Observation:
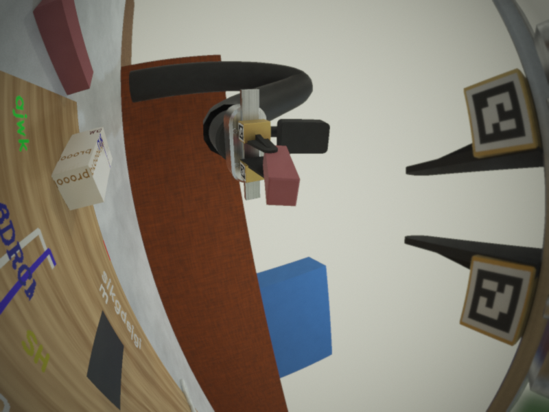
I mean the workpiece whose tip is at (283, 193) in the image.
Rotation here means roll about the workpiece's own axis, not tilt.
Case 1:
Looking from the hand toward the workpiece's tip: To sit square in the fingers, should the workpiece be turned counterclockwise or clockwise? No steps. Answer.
Clockwise
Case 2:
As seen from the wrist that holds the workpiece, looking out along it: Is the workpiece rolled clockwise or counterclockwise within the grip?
Counterclockwise
